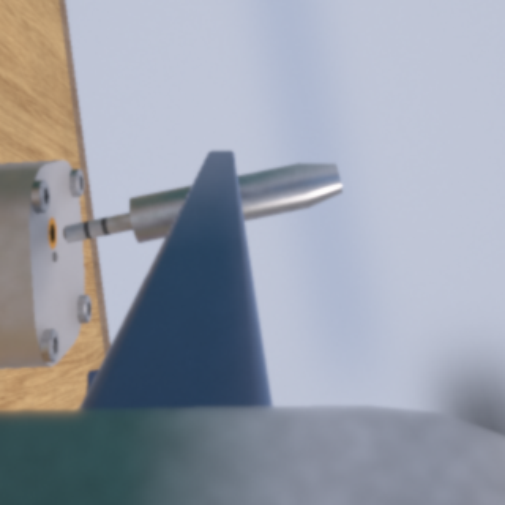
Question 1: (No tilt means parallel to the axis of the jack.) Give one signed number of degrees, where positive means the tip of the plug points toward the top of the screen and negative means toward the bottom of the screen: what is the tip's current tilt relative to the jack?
-9
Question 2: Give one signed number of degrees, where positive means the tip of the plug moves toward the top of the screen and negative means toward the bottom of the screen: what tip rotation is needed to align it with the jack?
9
